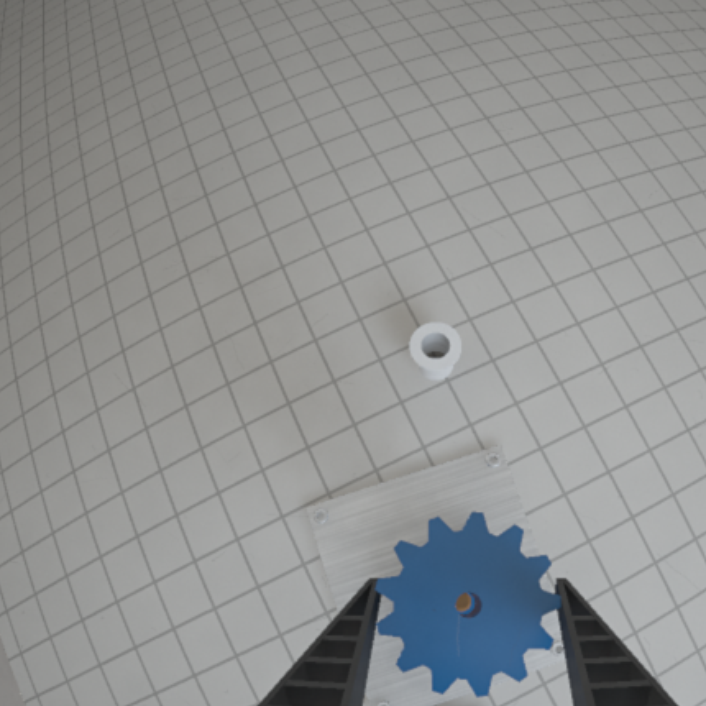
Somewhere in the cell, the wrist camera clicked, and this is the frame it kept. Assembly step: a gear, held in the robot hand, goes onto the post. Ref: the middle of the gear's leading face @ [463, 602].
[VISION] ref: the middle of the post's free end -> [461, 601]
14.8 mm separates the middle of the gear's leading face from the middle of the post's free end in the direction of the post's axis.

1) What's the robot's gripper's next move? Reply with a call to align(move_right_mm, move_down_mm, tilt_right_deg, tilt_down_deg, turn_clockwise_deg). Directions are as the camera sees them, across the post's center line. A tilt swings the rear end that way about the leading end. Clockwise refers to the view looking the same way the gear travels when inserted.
align(0.1, 0.0, -1, 0, 0)
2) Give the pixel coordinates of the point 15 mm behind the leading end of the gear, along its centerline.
[467, 604]
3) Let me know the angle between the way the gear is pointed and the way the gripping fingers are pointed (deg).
36
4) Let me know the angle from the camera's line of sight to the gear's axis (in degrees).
4
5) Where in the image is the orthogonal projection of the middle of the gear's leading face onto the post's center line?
[463, 602]
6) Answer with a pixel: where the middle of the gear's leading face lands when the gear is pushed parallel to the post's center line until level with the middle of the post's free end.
[461, 601]
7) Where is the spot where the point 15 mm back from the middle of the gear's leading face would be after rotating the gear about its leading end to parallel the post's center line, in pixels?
[465, 604]
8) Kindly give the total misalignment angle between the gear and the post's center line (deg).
1
